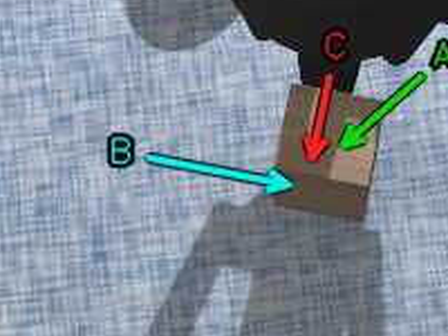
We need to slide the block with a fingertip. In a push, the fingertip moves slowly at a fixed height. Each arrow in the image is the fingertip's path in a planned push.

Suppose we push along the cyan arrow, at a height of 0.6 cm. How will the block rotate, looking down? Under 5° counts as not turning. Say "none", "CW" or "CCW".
CCW

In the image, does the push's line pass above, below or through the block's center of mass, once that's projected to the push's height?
Below it

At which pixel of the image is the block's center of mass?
(327, 154)

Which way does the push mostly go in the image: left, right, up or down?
right
